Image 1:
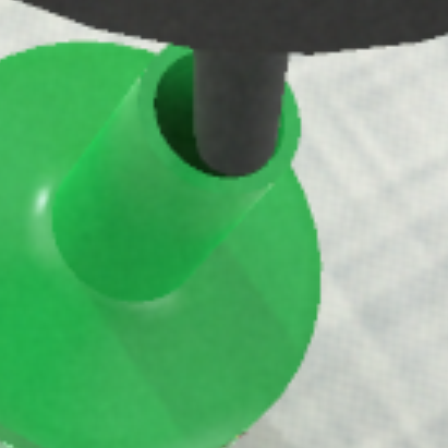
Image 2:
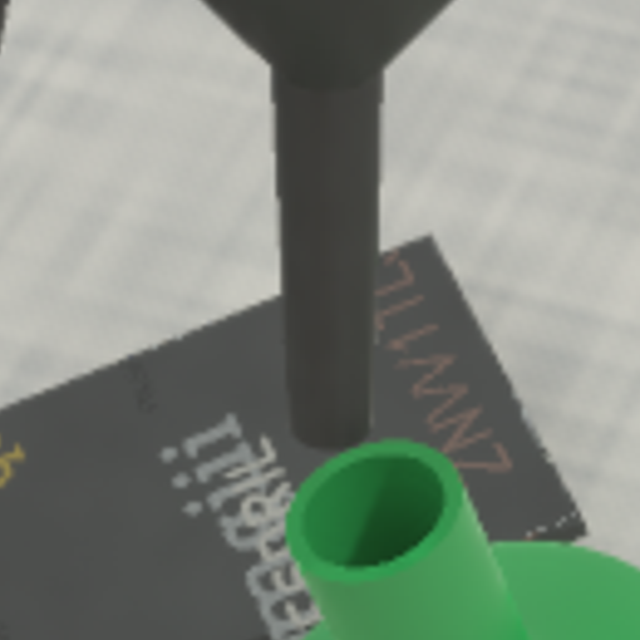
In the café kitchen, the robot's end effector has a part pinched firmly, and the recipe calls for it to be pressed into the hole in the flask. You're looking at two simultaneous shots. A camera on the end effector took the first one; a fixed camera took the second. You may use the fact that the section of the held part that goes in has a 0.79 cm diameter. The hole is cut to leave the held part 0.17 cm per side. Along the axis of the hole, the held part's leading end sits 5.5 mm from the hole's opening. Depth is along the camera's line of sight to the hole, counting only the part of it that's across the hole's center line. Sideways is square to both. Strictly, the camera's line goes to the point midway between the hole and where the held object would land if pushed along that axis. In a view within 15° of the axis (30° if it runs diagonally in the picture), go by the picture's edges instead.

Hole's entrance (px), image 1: x=220, y=113
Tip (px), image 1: x=236, y=138
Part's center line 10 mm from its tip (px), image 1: x=239, y=78
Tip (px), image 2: x=330, y=423
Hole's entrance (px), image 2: x=373, y=510
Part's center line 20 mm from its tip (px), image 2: x=328, y=210
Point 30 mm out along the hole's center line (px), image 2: x=247, y=238
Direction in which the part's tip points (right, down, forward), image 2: [-0.10, 0.73, 0.67]
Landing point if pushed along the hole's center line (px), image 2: x=352, y=470
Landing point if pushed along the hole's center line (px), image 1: x=212, y=166
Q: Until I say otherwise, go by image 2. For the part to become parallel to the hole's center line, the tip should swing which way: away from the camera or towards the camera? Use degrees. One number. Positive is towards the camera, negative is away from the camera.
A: -2
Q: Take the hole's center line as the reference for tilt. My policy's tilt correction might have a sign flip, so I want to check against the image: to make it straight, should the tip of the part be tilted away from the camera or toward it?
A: The tip should be tilted away from the camera.
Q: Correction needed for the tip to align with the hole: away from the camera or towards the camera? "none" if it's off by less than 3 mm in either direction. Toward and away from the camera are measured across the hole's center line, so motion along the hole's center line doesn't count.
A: Towards
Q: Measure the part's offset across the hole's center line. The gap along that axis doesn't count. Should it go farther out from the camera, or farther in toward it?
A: Farther in toward the camera, 4.8 mm.
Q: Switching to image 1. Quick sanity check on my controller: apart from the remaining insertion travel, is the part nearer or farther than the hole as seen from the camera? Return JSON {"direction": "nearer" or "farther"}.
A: {"direction": "nearer"}
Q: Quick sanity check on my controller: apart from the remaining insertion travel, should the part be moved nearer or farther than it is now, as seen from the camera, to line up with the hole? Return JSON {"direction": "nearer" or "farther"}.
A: {"direction": "farther"}
